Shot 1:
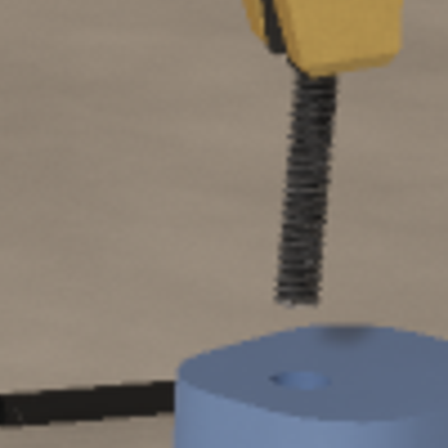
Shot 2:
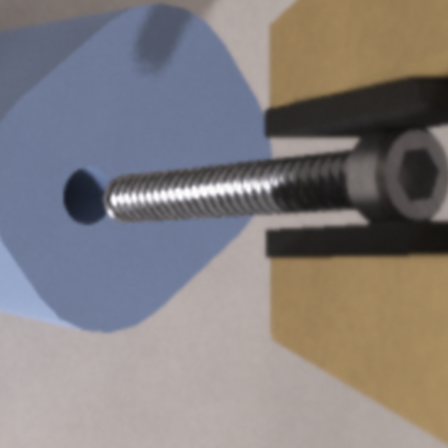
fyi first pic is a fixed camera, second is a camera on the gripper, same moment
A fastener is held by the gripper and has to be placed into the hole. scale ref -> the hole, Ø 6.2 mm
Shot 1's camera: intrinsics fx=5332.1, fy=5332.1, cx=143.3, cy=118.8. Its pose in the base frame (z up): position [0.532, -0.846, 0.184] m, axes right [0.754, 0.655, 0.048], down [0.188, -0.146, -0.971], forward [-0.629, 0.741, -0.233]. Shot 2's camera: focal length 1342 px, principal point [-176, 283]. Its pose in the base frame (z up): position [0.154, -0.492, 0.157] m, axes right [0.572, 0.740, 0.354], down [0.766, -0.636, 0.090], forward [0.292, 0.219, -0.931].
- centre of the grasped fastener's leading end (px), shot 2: [122, 199]
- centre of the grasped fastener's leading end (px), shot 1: [296, 303]

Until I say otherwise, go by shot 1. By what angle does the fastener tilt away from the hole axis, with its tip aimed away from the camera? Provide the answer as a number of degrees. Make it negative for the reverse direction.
-5.2

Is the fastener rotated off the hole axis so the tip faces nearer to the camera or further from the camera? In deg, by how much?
nearer, 5.2 deg
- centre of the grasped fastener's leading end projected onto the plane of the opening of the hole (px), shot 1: [291, 380]

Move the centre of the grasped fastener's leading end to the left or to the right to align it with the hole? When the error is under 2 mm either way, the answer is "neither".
neither
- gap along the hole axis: 8.2 mm
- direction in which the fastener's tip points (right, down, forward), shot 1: [-0.08, 0.99, 0.15]
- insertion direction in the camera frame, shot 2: [-0.35, -0.09, 0.93]

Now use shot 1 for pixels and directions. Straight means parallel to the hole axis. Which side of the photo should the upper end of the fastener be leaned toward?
The left.

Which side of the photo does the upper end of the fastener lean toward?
The right.
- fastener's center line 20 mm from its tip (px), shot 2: [259, 187]
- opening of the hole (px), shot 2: [88, 195]
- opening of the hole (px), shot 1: [301, 380]
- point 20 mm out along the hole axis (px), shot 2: [202, 202]
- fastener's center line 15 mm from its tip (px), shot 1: [309, 159]
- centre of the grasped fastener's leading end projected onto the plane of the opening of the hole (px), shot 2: [79, 196]

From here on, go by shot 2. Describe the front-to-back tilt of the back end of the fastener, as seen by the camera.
Leaning away from the camera
